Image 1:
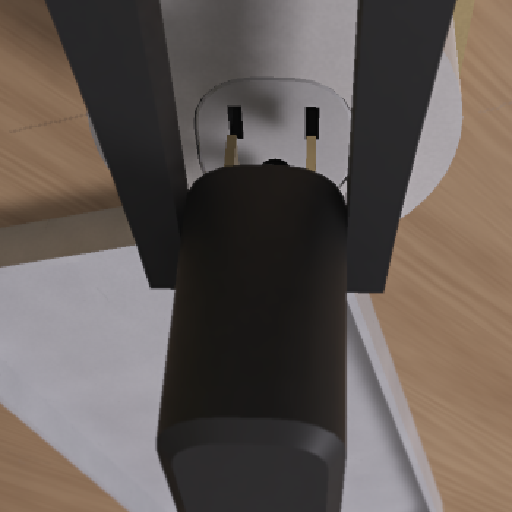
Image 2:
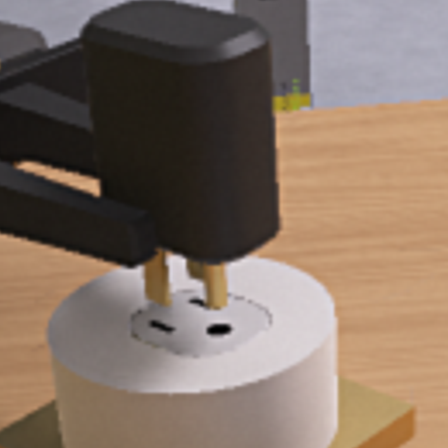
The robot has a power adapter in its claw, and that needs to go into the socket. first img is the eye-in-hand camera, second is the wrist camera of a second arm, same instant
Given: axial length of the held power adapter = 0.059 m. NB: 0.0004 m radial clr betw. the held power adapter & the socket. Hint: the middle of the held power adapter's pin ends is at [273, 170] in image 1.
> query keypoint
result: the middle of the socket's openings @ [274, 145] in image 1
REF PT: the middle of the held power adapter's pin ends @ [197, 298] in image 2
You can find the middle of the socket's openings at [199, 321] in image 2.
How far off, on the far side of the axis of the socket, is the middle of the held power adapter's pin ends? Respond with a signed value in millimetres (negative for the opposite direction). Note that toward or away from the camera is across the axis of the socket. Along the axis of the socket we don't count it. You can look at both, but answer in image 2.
0.0

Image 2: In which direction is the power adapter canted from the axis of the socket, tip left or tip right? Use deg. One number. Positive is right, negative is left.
0
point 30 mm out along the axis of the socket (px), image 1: [266, 288]
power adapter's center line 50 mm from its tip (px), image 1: [257, 439]
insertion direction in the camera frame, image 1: [0.03, -0.86, 0.52]
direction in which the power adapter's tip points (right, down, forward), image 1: [0.03, -0.86, 0.52]
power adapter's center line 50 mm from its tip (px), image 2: [176, 67]
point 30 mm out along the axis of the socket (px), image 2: [187, 191]
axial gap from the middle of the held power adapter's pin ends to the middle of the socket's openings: 5.7 mm
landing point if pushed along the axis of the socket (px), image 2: [199, 321]
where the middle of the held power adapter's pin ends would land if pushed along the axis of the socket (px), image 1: [274, 146]

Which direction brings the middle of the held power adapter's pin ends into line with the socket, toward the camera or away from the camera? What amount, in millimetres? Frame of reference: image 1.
0.0 mm
